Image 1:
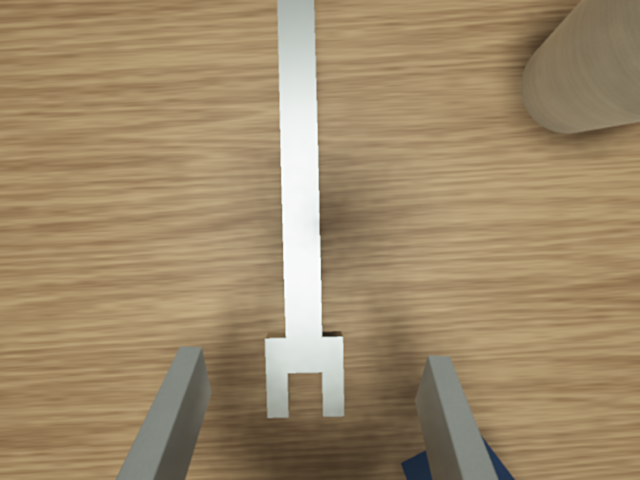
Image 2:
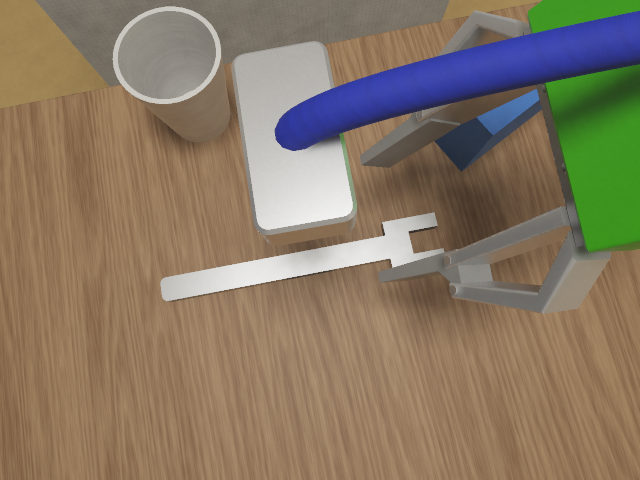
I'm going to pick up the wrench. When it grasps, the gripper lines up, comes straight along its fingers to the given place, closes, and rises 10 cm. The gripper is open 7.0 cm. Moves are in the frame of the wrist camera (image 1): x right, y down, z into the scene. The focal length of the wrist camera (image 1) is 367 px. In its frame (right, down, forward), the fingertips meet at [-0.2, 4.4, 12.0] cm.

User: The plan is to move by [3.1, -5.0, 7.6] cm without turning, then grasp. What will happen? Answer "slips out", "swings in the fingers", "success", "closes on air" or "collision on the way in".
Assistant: collision on the way in
